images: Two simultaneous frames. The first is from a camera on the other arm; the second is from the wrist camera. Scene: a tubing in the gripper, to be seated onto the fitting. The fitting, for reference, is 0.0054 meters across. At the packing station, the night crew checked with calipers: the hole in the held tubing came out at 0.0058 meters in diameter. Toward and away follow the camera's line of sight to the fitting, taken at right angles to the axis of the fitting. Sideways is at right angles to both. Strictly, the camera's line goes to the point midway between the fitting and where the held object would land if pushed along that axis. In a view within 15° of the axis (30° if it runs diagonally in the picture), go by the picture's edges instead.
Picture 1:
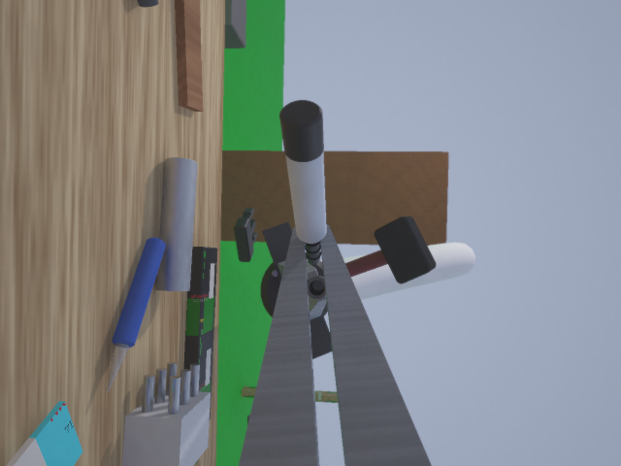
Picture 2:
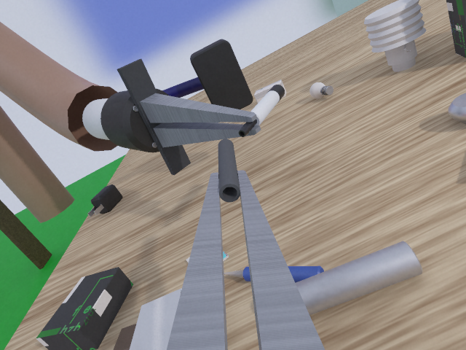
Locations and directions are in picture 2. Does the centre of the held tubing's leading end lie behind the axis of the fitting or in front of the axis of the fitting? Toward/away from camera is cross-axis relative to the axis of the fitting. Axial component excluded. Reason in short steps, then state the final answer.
Picture 2: leading end at [225, 146], fitting at [242, 133]
Picture 1: leading end at [316, 287], fitting at [313, 259]
Let g be the gap along the axis, d the offset away from picture 2's camera, and s the offset to the right in picture 2
s ≈ -2.3 mm
In picture 2 it looks 10.7 mm out along the axis: 0.63 g + 0.78 d + 0.01 s = 10.7
In picture 1 it looks 0.2 mm across the axis (right is positive): -0.58 d - 0.82 s = 0.2
Solving: g = 13.4 mm, d = 2.9 mm
Answer: Behind
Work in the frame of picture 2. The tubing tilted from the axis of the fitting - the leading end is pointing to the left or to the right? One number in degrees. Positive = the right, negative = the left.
-16
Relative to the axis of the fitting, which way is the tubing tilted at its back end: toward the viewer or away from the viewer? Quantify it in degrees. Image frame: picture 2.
Toward, 27 degrees
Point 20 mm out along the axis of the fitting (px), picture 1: [316, 287]
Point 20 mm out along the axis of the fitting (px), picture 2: [226, 152]
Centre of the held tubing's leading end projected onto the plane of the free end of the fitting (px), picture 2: [236, 134]
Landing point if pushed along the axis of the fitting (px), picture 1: [315, 268]
